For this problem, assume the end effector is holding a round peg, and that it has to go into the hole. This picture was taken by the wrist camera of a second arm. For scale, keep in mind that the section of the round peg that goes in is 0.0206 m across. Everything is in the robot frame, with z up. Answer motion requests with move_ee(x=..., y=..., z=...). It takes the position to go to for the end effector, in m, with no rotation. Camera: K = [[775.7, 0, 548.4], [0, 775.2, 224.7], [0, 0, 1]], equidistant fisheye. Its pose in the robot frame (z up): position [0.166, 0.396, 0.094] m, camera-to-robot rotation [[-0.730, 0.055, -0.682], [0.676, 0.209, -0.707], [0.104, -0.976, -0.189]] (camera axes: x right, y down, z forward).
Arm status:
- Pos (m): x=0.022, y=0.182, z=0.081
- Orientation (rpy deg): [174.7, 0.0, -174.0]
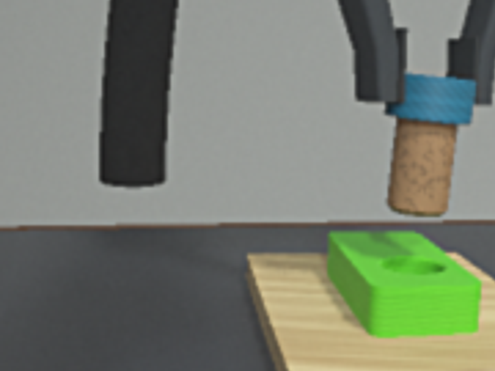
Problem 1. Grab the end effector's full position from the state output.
x=0.022, y=0.182, z=0.081
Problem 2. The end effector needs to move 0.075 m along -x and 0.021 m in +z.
move_ee(x=-0.053, y=0.182, z=0.102)
